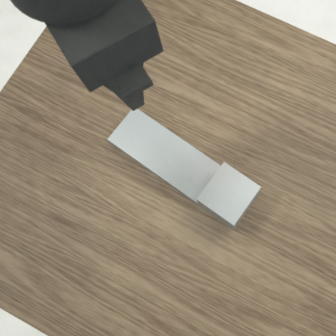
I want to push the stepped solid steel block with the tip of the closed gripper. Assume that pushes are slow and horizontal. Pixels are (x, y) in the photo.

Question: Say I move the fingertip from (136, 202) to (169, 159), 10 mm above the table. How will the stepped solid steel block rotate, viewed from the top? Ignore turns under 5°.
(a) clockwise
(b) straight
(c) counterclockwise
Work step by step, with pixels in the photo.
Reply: In the photo, it goes mostly up.
The center of mass is at (196, 175).
The push's line passes left of the center of mass.
Pushing up, left of the center of mass, turns it clockwise.
Answer: a
